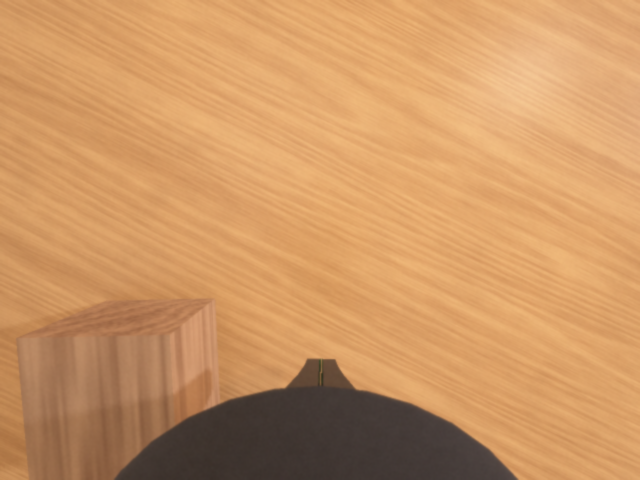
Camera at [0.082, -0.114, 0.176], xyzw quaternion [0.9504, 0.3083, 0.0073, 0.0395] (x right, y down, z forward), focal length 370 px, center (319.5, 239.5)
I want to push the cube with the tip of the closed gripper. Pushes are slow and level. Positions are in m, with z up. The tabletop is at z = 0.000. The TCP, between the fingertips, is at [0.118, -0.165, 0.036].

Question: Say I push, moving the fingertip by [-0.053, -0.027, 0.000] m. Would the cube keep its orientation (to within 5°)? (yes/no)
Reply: no

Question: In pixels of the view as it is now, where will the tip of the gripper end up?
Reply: [170, 345]

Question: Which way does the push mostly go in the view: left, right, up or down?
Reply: left

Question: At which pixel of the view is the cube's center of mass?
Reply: [136, 376]

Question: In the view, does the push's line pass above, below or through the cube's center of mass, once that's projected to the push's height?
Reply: Above it

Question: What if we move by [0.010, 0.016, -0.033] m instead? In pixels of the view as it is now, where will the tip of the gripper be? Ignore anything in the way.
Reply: [357, 324]

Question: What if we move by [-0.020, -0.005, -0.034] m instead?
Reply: [280, 323]

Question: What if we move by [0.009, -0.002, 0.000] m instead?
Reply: [336, 384]

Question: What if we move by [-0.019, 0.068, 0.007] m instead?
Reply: [390, 198]

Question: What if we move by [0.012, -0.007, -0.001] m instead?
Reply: [334, 397]
